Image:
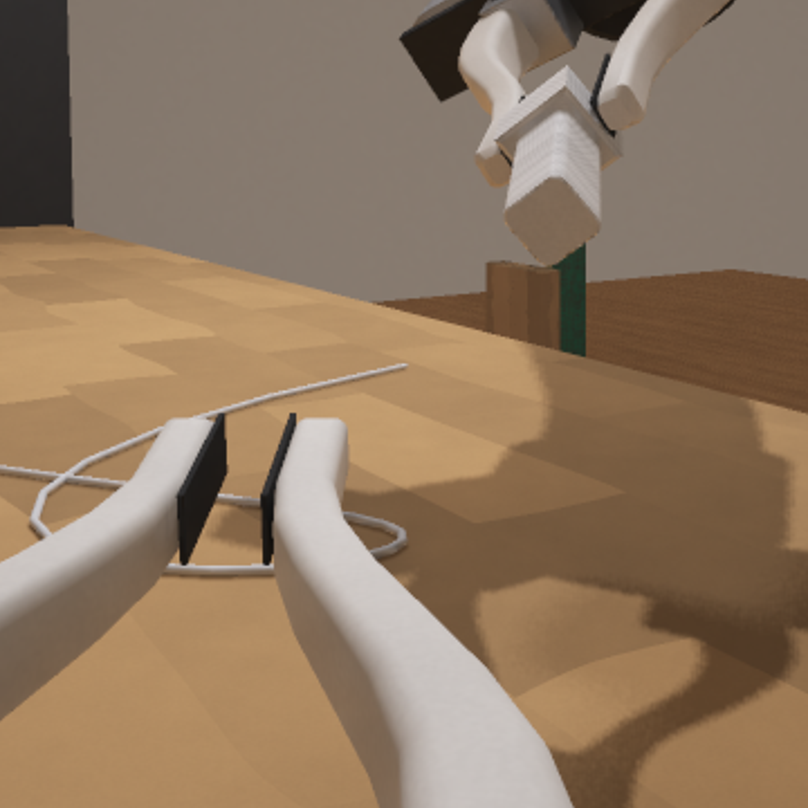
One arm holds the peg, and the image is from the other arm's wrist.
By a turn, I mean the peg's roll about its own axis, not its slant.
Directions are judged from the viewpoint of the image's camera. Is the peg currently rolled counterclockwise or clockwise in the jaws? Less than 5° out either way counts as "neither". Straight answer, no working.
Counterclockwise
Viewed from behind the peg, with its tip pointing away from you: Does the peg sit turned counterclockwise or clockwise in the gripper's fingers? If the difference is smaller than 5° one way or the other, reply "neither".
Clockwise
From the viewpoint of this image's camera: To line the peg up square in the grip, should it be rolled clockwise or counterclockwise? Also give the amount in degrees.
9° clockwise
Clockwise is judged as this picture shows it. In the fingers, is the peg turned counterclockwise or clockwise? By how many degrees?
9° counterclockwise
